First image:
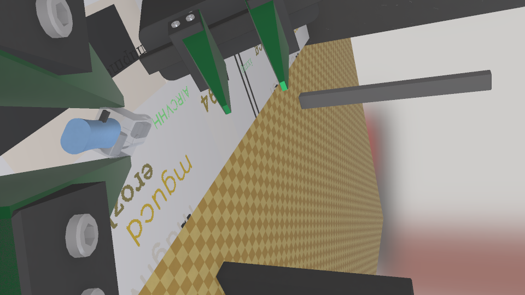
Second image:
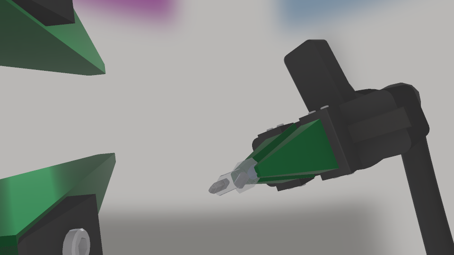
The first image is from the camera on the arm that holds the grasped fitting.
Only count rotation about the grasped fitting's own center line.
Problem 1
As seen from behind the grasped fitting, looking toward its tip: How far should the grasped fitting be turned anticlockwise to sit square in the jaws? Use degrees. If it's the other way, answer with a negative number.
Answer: 31
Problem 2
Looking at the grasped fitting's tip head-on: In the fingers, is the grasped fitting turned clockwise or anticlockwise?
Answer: anticlockwise
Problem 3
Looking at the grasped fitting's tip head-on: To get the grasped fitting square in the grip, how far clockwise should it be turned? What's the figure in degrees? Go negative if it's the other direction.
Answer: 31
